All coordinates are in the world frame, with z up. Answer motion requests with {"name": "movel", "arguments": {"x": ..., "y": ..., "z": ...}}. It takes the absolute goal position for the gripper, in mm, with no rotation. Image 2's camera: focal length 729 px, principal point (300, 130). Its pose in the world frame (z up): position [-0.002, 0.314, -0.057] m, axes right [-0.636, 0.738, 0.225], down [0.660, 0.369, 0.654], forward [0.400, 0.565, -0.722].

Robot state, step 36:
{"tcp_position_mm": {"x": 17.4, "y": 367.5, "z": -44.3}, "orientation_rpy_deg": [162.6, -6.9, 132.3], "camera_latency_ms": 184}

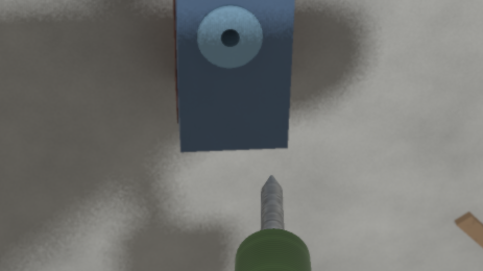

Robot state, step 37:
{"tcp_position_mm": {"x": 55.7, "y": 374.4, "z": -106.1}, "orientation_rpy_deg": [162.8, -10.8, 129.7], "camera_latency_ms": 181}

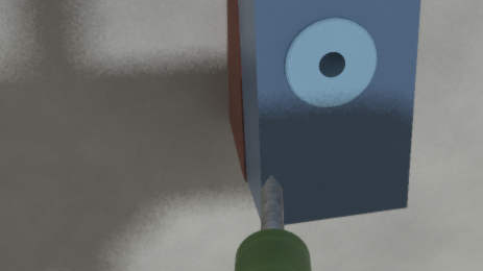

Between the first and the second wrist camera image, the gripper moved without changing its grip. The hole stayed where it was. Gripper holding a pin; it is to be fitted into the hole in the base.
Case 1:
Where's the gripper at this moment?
{"x": 55.7, "y": 374.4, "z": -106.1}
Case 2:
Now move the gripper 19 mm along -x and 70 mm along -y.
{"name": "movel", "arguments": {"x": 36.7, "y": 304.4, "z": -106.1}}
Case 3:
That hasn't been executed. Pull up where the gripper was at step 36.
{"x": 17.4, "y": 367.5, "z": -44.3}
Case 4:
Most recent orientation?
[162.8, -10.8, 129.7]
